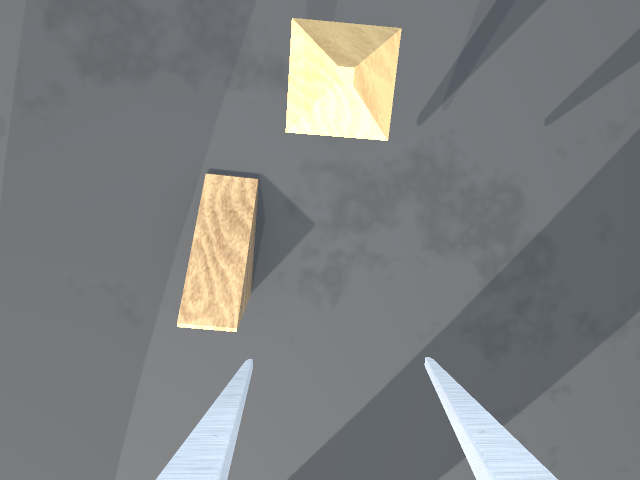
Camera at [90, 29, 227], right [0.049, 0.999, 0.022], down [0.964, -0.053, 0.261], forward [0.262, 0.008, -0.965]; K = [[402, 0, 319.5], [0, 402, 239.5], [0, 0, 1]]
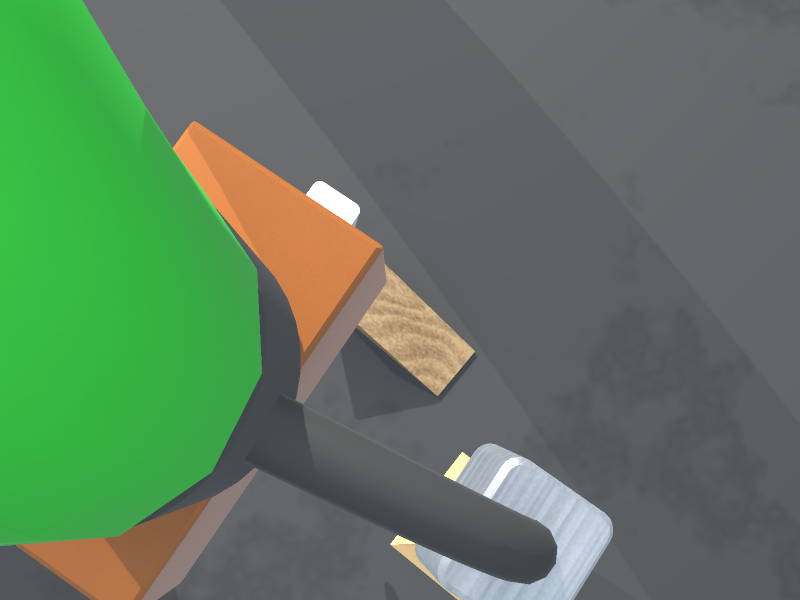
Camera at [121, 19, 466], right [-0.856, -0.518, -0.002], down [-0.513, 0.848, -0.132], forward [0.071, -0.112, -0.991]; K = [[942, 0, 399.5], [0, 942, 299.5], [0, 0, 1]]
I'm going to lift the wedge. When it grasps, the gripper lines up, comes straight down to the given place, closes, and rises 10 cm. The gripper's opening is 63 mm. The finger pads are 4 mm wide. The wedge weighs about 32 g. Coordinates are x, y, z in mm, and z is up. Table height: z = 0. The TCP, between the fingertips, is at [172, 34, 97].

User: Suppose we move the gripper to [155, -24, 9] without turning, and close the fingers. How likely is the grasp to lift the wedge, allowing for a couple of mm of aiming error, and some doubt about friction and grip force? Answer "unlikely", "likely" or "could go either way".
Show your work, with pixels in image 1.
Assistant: Open fingertips: [167, 256] and [279, 255]
Their height above the table: 9 mm
Way in: clear.
The fingers overlap it by 26 mm from their tips.
Width at the pads: 29 mm
Once gripped, the pads press on it about 5° from head-on.
Weight: about 32 g
Center of mass: [223, 261], 1 mm horizontally from the middle of where it's gripped
The pads can hold that.
Answer: likely

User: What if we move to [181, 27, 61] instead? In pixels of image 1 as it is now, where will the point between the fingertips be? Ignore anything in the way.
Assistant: [317, 336]

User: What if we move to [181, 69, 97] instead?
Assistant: [432, 378]

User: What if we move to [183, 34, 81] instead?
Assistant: [337, 364]

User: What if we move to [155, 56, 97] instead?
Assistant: [398, 317]

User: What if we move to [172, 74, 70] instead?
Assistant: [426, 323]

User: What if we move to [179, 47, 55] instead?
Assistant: [359, 323]

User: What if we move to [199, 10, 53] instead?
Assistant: [285, 363]
